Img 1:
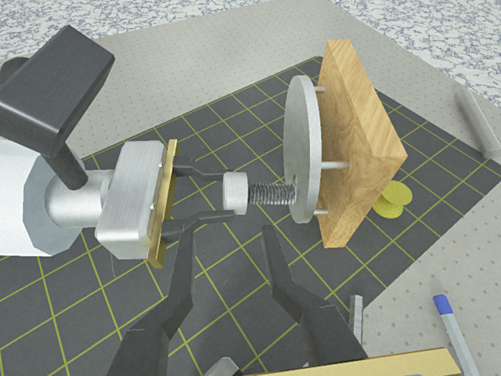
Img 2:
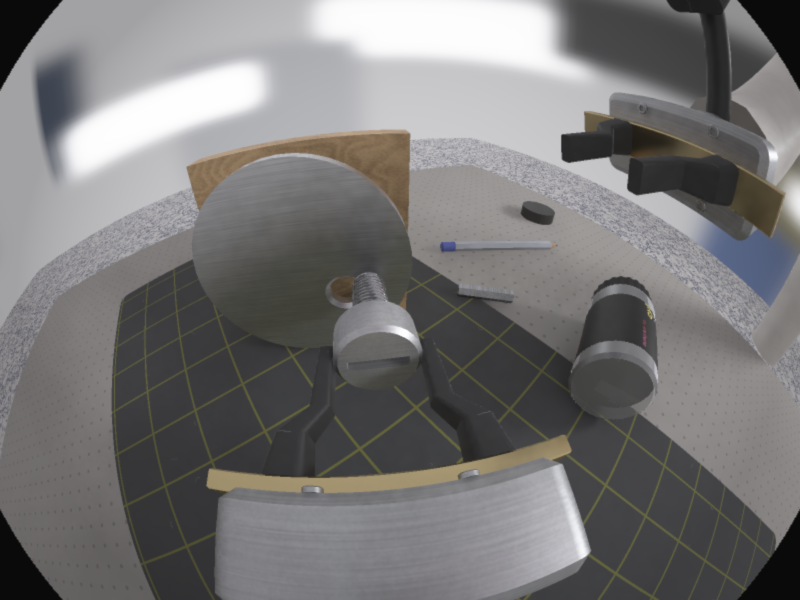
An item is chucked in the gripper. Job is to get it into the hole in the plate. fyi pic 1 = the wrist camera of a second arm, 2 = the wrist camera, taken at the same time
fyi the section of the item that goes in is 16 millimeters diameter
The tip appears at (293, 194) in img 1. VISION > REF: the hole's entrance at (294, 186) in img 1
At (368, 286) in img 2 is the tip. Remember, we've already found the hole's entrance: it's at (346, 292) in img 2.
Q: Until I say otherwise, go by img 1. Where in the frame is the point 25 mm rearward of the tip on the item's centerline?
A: (260, 193)
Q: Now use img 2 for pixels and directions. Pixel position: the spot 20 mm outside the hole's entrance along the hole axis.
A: (345, 321)
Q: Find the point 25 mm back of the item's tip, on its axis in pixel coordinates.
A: (372, 316)
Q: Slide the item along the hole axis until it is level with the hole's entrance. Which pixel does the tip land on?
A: (368, 282)
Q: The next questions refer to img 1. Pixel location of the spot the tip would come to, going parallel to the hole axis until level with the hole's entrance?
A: (297, 194)
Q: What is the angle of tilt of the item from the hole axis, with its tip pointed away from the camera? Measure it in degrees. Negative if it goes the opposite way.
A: 8
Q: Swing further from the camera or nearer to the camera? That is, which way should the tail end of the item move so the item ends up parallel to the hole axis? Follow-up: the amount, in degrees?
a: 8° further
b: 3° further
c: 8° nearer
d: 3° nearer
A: a
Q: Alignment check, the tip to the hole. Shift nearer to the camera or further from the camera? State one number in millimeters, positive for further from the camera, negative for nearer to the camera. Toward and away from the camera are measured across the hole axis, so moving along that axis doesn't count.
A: 11.2
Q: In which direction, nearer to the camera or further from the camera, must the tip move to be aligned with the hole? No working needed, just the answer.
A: further
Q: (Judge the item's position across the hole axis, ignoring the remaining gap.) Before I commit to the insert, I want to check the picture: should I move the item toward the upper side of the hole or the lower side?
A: Move it toward the upper side in the picture.
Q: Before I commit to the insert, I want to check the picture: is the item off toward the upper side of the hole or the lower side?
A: It's off toward the lower side in the picture.
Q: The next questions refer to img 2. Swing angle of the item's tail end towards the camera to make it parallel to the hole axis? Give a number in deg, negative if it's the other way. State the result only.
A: -9
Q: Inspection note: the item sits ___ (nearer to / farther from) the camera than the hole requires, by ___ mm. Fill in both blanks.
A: Nearer to, 6.8 mm
